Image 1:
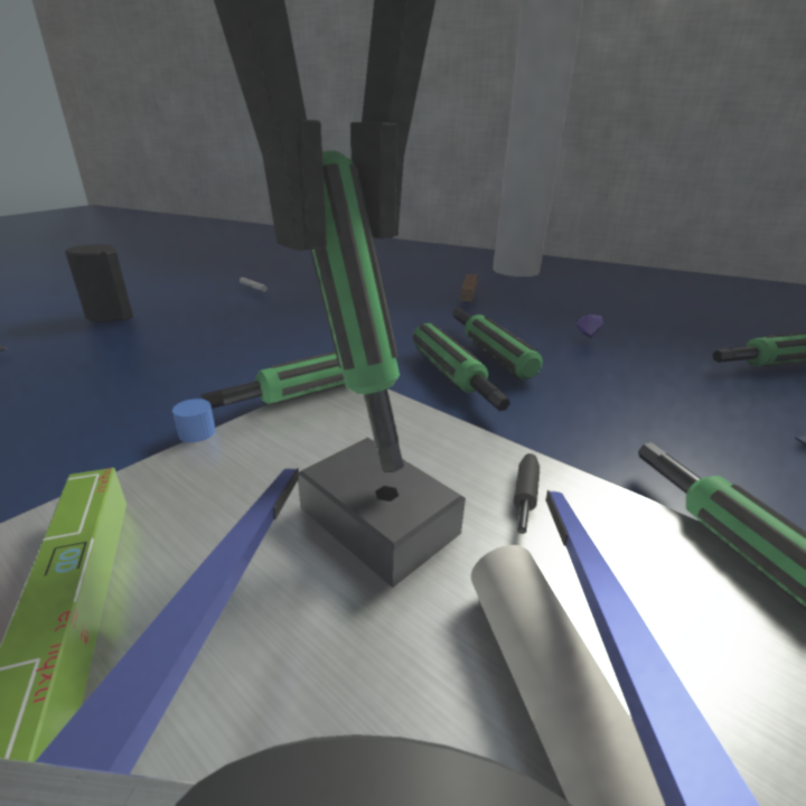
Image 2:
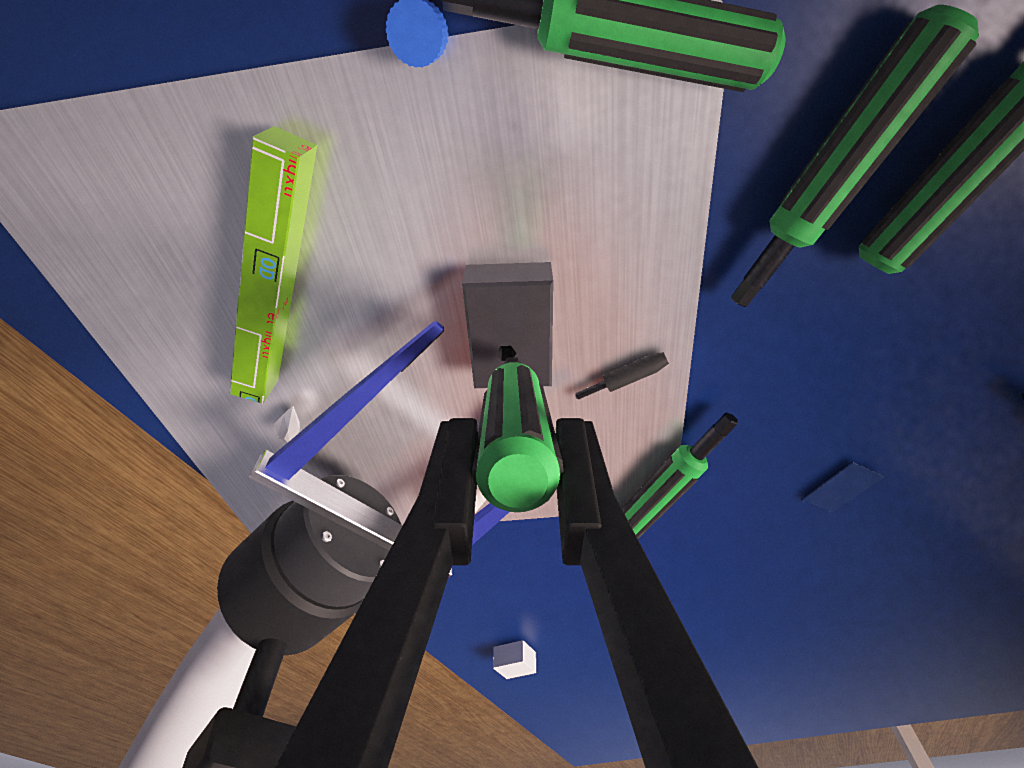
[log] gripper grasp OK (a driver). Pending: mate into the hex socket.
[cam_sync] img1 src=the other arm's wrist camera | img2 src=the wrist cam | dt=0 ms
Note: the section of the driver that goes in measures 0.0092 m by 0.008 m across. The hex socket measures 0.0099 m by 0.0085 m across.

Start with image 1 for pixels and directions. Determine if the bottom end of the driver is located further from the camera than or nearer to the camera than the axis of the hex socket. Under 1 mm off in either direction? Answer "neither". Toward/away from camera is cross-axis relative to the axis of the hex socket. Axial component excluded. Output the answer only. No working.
further
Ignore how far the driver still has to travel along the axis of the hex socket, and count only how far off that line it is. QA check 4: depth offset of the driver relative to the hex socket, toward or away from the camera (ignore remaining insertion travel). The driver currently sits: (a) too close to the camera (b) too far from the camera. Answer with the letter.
b
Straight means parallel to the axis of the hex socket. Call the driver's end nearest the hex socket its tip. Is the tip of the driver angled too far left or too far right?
Too far right
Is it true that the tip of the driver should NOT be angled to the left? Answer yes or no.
no
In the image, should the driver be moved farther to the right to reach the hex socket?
No
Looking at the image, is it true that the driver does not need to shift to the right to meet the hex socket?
Yes
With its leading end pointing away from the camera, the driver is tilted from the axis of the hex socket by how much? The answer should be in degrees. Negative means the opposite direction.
-17
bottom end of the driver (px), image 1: (393,468)
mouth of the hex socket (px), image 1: (387,493)
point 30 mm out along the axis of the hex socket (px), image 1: (388,427)
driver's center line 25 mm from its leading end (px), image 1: (378,405)
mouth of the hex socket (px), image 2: (506,353)
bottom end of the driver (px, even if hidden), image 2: (512,365)
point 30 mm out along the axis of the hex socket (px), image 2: (504,393)
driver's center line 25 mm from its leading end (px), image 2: (513,380)
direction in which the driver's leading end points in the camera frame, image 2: [-0.02, -0.29, 0.96]
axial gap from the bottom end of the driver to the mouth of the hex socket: 10.2 mm
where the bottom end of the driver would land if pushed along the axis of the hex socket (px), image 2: (512,353)
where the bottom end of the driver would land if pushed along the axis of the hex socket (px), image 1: (392,489)
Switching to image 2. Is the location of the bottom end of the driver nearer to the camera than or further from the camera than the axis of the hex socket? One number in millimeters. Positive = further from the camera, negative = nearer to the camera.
-0.3
